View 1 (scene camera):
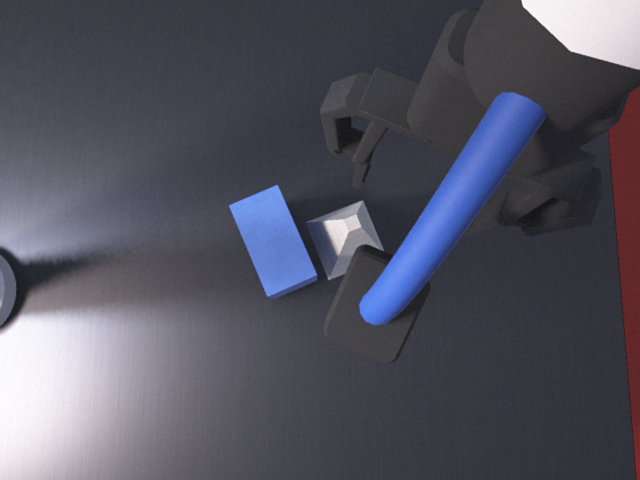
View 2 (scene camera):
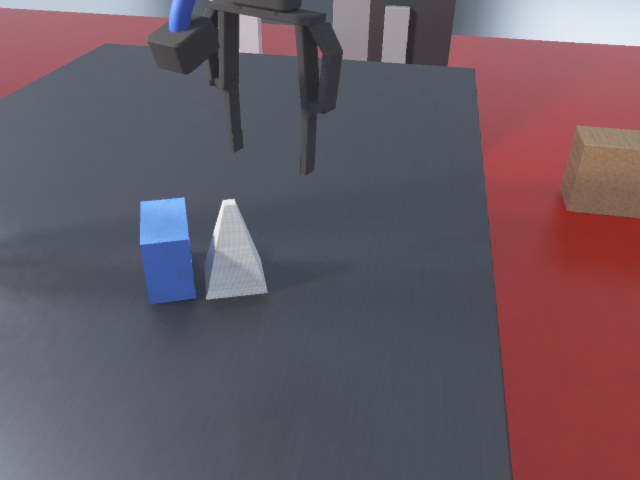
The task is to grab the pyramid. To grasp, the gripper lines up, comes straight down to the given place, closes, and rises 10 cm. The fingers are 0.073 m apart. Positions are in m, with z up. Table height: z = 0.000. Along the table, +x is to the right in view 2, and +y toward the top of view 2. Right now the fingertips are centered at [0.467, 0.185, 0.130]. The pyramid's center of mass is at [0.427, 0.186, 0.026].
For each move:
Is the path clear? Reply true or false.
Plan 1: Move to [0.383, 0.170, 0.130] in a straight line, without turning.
true
